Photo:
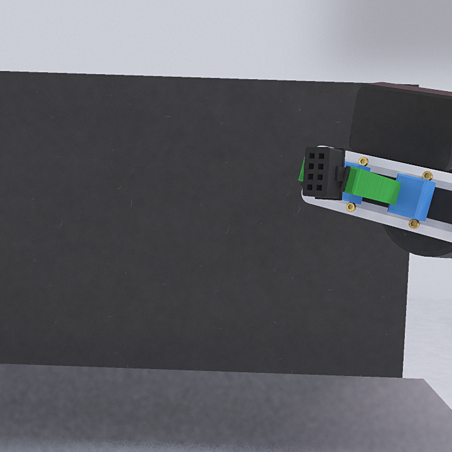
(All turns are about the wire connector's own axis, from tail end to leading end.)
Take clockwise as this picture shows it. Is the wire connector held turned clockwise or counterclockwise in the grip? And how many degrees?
11° counterclockwise

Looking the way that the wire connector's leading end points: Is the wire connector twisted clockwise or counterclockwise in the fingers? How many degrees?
11° clockwise
